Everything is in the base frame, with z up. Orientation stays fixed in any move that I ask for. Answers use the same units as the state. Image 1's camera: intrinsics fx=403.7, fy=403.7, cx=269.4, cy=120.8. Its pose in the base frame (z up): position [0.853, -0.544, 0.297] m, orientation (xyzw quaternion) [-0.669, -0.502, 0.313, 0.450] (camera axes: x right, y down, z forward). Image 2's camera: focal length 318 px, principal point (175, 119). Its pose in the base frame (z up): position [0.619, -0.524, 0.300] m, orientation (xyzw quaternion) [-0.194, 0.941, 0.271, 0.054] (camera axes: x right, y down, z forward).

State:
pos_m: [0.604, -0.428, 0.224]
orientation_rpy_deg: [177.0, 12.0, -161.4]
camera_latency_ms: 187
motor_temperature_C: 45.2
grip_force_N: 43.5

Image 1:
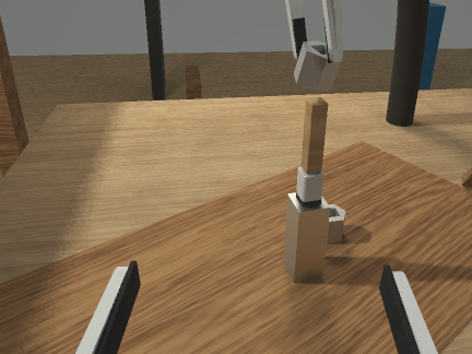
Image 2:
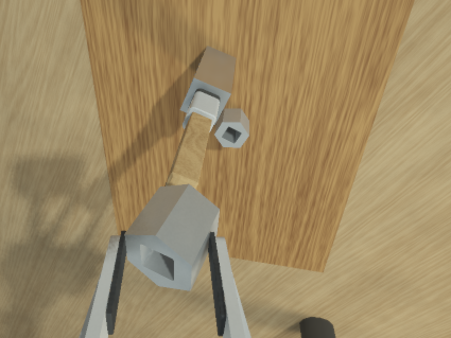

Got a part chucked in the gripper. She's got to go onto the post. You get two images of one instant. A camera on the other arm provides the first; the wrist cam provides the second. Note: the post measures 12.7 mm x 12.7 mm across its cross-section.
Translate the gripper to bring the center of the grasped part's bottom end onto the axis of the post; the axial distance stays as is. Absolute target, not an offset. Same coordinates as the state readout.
[0.609, -0.425, 0.224]
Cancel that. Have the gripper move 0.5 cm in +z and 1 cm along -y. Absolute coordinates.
[0.604, -0.438, 0.229]
